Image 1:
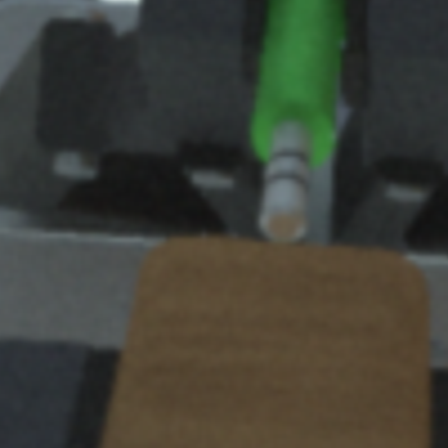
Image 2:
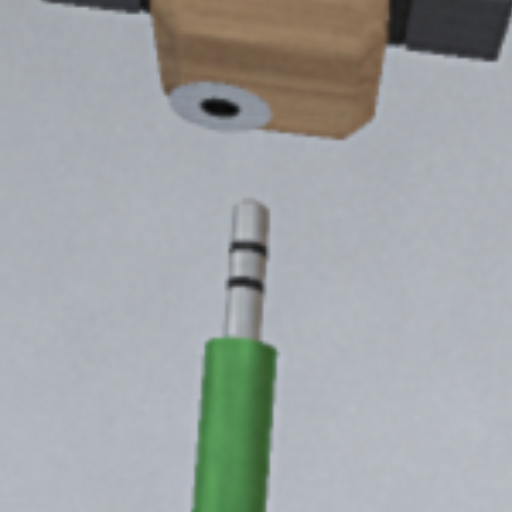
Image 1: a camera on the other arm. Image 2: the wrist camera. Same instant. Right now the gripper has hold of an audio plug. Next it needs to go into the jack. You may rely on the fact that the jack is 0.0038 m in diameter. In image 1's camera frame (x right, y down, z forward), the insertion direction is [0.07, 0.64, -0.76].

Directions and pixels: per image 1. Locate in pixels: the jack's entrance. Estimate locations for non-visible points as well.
(224, 290)
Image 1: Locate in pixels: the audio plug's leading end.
(282, 226)
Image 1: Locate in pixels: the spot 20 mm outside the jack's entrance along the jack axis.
(245, 152)
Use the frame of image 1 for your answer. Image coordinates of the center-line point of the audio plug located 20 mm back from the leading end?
(297, 101)
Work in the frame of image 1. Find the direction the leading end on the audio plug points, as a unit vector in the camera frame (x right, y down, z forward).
[0.07, 0.64, -0.76]
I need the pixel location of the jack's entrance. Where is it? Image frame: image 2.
(220, 107)
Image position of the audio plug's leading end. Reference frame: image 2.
(252, 205)
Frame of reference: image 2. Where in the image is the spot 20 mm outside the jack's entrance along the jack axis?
(204, 311)
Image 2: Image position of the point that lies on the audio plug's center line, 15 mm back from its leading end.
(240, 359)
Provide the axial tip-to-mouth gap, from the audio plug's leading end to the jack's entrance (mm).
9
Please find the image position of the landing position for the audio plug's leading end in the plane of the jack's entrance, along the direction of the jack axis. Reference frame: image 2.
(259, 112)
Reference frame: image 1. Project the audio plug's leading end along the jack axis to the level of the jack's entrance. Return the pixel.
(275, 293)
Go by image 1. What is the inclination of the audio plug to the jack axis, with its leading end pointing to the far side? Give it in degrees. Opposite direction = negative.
0
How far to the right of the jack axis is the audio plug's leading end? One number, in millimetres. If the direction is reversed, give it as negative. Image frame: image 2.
4
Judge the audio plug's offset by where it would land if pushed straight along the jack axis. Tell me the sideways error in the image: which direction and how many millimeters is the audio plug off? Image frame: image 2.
Right, 4 mm
